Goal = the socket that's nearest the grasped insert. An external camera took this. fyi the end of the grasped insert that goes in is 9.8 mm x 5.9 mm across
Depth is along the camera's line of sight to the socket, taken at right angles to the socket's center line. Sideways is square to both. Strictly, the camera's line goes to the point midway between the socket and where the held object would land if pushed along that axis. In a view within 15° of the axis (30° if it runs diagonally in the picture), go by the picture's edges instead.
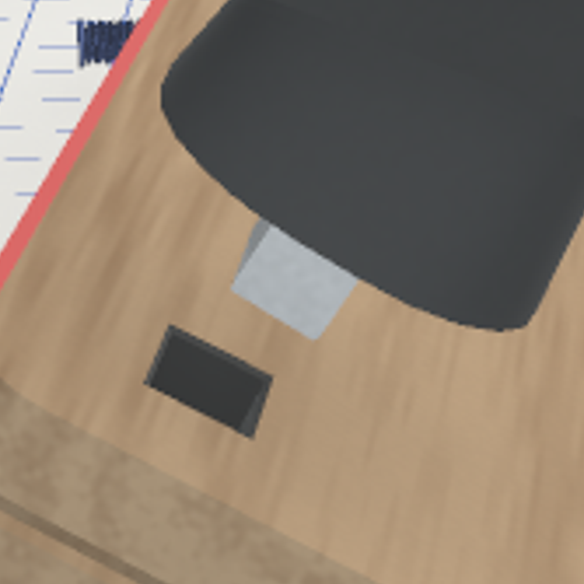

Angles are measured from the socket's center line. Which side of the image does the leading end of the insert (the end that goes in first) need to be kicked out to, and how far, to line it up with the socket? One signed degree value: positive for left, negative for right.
-5°
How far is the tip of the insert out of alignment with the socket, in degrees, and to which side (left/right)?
5 degrees, left
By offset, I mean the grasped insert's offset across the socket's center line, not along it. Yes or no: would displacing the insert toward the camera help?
Yes
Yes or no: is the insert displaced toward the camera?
No
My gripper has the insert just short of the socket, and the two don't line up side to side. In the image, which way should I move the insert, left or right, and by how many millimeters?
Left, 1 mm
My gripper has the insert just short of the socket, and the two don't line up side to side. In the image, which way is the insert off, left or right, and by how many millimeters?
Right, 1 mm
